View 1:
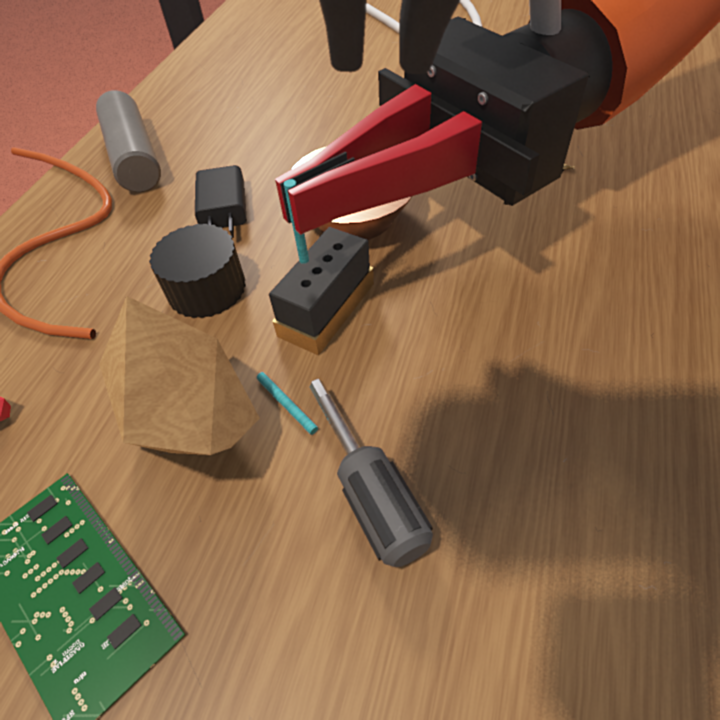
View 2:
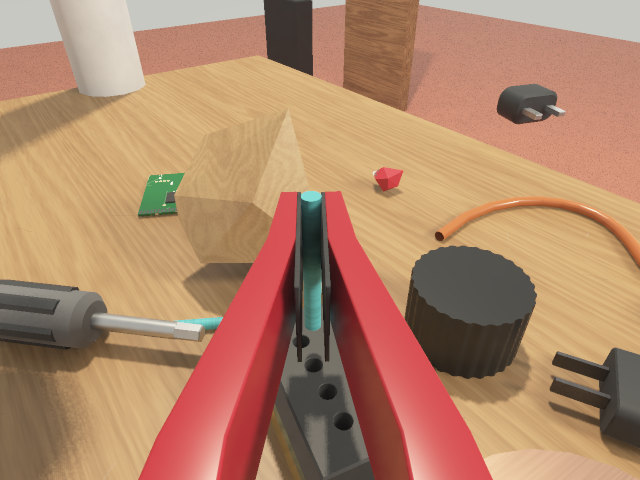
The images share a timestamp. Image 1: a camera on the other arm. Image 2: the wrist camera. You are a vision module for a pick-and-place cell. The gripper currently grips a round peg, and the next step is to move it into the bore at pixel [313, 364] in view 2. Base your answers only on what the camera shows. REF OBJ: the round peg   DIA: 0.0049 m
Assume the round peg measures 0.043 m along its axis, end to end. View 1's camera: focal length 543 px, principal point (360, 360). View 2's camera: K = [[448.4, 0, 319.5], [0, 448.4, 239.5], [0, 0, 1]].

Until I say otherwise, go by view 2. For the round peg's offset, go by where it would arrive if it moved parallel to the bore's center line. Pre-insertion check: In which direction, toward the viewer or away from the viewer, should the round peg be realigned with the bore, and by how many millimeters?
Toward the viewer, 6.0 mm
